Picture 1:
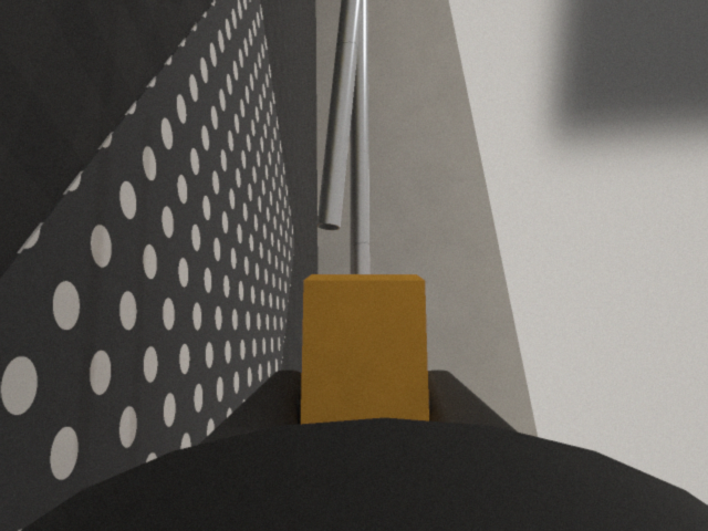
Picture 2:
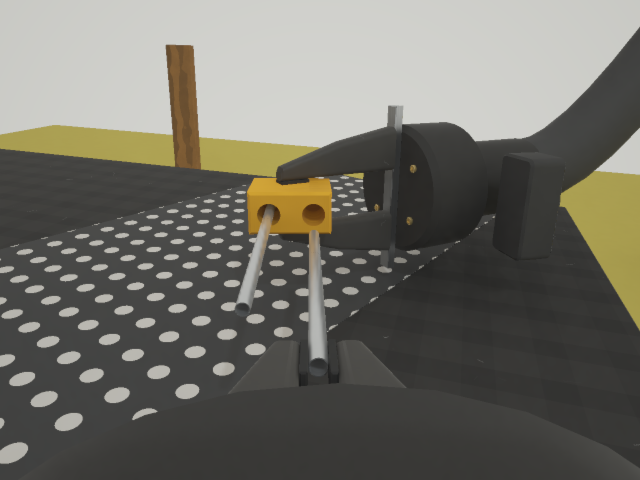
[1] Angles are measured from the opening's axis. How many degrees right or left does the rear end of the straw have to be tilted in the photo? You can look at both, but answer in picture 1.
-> 5° left.

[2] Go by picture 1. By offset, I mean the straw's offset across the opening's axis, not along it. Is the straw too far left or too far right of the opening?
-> left

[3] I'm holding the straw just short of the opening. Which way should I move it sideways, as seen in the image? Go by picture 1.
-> Right.
